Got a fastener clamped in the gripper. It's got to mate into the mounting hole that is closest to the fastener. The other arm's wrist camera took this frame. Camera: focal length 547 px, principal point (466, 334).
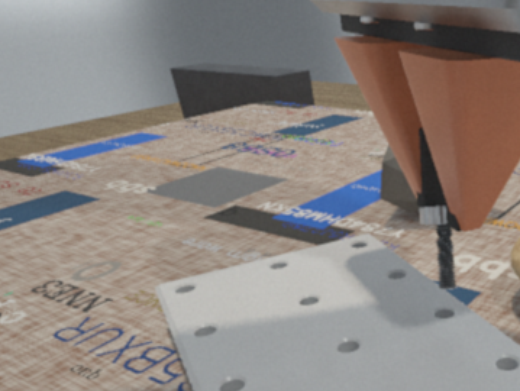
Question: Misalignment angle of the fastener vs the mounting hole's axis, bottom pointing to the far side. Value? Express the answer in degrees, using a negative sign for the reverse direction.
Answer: -20

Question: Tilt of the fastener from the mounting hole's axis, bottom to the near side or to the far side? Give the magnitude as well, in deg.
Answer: 20° to the near side

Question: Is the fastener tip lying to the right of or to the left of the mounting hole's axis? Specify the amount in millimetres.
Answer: 1.4 mm right

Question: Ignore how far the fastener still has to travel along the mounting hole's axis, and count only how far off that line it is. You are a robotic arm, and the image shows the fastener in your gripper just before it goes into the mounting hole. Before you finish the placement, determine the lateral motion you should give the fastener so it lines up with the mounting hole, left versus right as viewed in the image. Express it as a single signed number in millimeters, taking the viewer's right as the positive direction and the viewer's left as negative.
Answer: -1.4 mm

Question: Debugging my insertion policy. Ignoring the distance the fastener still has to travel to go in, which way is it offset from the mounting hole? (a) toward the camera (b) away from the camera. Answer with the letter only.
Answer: a

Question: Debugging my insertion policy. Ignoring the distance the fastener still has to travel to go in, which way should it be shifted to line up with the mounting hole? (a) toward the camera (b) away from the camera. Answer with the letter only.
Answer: b
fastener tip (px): (447, 288)
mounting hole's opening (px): (444, 312)
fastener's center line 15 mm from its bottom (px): (444, 241)
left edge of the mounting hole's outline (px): (434, 312)
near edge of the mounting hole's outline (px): (444, 317)
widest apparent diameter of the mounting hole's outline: 20 px
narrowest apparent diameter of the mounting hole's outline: 10 px
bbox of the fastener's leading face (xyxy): [438, 286, 456, 289]
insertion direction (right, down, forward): [0.01, 0.84, 0.54]
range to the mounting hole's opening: 18.5 cm
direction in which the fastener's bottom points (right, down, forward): [0.06, 0.97, 0.23]
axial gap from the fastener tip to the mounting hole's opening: 10.4 mm
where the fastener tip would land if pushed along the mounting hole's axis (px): (448, 315)
